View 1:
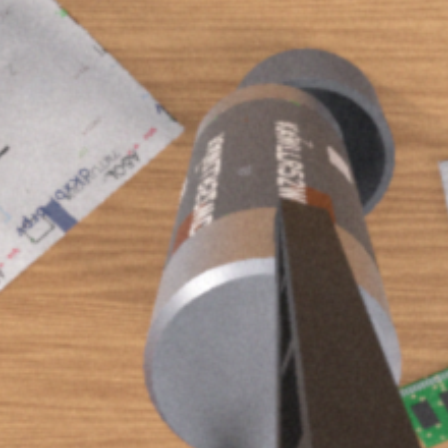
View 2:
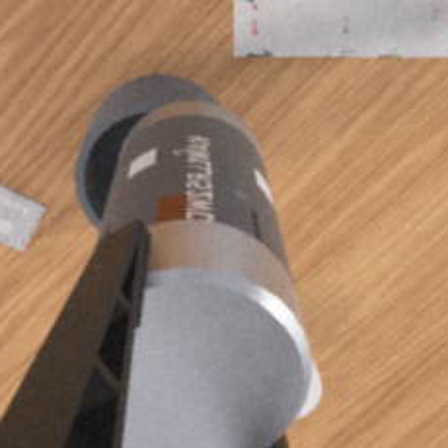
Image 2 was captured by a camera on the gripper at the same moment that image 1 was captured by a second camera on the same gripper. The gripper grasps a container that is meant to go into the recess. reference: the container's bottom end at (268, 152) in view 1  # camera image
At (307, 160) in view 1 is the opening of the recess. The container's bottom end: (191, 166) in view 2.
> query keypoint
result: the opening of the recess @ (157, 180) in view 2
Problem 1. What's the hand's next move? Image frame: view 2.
Shift the container 12.1 mm left and 7.4 mm farther from the camera. Then push it straight in.
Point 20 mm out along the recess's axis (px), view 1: (310, 187)
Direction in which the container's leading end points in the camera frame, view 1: [0.00, -0.29, 0.96]
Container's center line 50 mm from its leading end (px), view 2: (190, 241)
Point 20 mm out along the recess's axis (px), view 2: (155, 206)
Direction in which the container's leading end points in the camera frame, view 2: [0.00, -0.29, 0.96]
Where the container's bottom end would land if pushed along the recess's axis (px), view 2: (191, 162)
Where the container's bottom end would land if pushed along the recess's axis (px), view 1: (269, 148)
